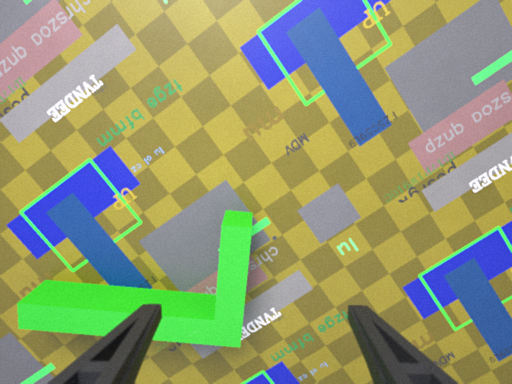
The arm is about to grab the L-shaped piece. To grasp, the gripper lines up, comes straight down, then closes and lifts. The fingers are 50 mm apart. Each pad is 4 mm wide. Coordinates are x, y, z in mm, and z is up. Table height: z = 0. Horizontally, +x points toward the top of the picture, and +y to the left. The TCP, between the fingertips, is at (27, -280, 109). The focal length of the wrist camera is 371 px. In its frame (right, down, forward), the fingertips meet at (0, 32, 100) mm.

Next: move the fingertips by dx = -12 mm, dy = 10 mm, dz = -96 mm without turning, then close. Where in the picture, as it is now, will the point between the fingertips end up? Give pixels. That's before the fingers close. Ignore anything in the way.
(235, 232)

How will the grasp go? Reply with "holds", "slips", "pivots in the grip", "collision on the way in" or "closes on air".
holds
